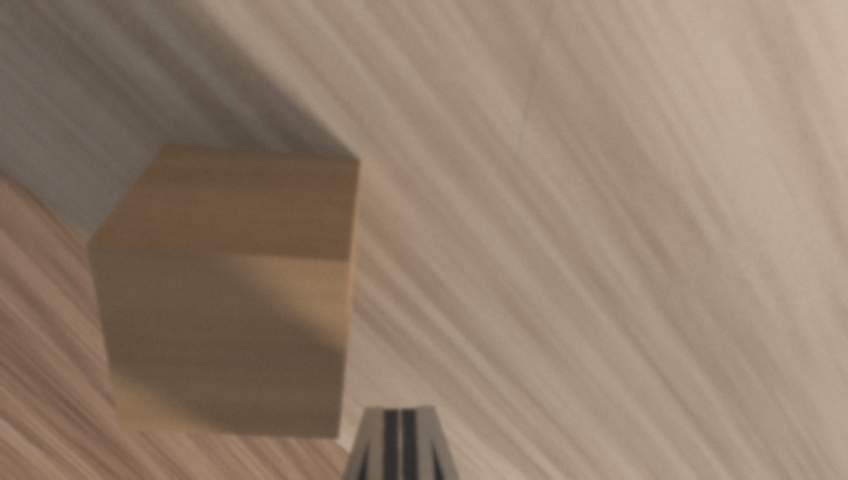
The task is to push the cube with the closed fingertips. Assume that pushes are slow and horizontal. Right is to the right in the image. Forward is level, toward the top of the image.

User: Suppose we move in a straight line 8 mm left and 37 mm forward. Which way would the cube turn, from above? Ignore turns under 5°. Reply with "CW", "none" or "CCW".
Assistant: CCW

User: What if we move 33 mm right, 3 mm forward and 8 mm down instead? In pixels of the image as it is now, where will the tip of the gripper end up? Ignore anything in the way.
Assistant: (587, 383)

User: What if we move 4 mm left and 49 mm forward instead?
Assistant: (358, 166)

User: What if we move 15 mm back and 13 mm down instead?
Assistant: (401, 440)
